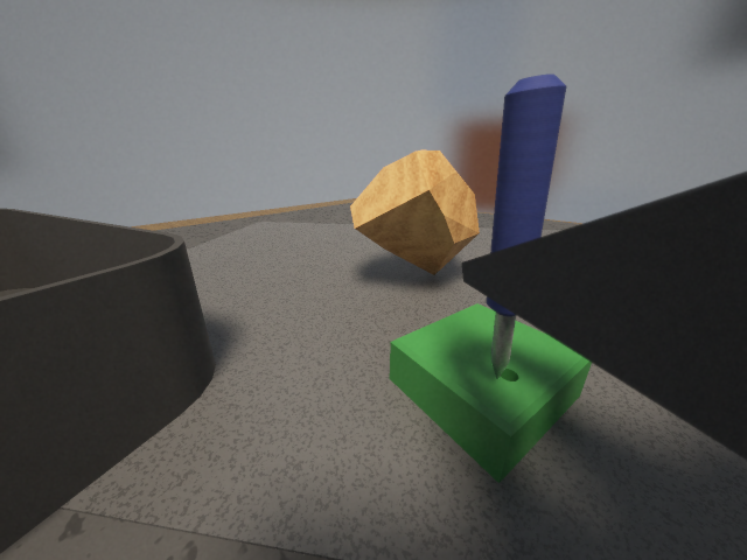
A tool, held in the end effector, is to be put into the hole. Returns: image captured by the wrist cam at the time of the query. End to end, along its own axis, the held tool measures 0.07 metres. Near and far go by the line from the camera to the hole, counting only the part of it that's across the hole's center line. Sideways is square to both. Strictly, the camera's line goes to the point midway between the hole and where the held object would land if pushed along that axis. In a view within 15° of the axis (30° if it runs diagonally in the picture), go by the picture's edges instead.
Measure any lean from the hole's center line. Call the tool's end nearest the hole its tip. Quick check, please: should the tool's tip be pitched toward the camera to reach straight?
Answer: Yes
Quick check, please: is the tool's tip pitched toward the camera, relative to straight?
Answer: No
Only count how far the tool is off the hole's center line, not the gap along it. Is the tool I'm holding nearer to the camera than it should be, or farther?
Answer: It's nearer than it should be.
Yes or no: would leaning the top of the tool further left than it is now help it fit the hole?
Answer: no
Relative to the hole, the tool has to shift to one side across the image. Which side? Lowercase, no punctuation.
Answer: right
